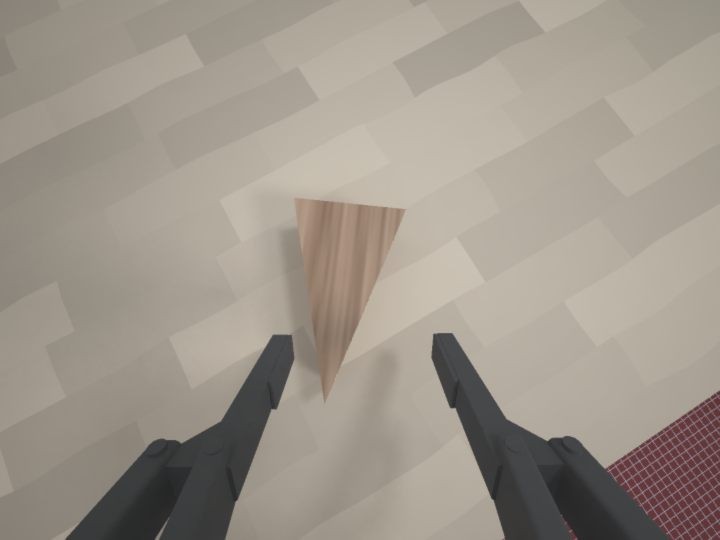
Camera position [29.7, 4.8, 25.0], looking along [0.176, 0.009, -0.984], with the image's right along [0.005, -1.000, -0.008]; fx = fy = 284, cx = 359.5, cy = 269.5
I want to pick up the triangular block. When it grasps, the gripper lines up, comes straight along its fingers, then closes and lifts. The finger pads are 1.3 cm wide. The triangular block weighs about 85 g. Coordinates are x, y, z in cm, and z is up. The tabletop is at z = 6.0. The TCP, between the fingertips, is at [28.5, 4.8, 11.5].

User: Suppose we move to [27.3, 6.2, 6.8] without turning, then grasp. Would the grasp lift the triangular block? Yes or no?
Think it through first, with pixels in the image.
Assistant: Open fingertips: [287, 359] and [391, 359]
Their height above the table: 0.8 cm
Way in: clear.
The fingers overlap it by 3.9 cm from their tips.
Width at the pads: 1.2 cm
Once gripped, the pads press on it about 15° from head-on.
Weight: about 85 g
Center of mass: [344, 272]
The pads can hold that.
Answer: Yes

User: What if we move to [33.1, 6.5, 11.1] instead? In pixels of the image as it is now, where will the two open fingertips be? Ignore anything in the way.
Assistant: [265, 252] and [391, 250]

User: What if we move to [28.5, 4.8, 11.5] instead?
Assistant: [293, 346] and [432, 345]
